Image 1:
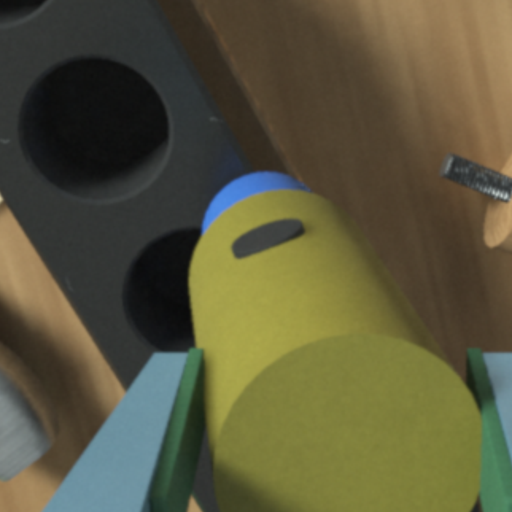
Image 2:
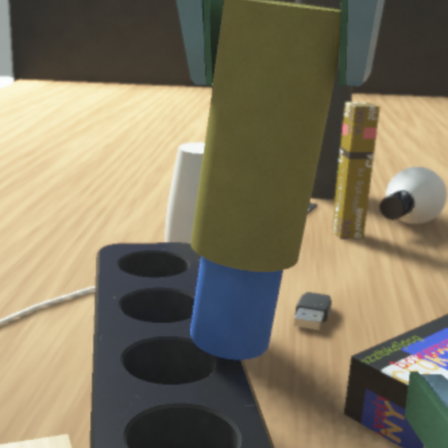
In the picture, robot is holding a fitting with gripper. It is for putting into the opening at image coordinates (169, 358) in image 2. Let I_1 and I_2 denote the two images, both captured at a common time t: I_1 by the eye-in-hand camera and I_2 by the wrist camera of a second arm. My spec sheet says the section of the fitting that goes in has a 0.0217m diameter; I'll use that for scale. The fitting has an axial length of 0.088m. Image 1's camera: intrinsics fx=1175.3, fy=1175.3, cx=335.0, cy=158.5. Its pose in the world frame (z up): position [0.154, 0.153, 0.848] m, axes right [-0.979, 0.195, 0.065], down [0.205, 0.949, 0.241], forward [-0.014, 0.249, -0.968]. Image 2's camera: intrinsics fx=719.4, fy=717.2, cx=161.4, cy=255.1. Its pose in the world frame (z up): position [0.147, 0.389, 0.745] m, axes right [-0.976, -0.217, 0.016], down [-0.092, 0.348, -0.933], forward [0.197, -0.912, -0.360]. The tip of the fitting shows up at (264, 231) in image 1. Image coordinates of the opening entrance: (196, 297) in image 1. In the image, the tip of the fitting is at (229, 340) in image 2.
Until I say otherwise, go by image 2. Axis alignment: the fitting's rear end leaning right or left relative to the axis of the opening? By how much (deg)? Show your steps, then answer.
Tip at (229, 340)
50 mm back along its center line: (258, 163)
If it were straight, that would be at (238, 161)
The difference has a component of 20.0 px right
At about 4.05 px/mm, that's 20.0 / 4.05 = 4.9 mm
Its rear end leans asin(4.9 / 50) = 6° that way, so its tip points left
So: 6° right

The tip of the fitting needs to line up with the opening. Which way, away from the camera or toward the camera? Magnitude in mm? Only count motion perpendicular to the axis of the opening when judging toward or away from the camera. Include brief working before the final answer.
Image 2: tip at (229, 340), opening at (169, 358)
Image 1: tip at (264, 231), opening at (196, 297)
Let g be the gap along the axis, d the offset away from image 2's camera, and s the offset to the right in image 2
s ≈ 15.8 mm
In image 2 it looks 5.4 mm out along the axis: 0.87 g + 0.49 d - 0.02 s = 5.4
In image 1 it looks -12.6 mm out along the axis: 0.35 g - 0.82 d - 0.45 s = -12.6
Solving: g = 2.3 mm, d = 7.7 mm
So: 7.7 mm toward
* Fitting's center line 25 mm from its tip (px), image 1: (281, 275)
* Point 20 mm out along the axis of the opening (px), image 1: (190, 341)
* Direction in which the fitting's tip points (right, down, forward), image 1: [-0.16, -0.21, 0.96]
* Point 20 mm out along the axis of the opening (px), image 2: (171, 290)
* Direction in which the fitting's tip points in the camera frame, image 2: [-0.11, 0.92, 0.37]
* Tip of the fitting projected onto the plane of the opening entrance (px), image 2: (228, 347)
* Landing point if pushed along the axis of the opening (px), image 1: (264, 227)

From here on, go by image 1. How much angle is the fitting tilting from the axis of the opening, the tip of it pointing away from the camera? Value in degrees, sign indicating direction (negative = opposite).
+2

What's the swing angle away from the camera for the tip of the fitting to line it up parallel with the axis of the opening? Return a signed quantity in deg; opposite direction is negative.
-2

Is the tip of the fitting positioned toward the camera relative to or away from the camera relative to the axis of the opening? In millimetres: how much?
13.6 mm toward

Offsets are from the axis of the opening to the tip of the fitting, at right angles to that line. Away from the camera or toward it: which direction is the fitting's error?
Toward the camera.
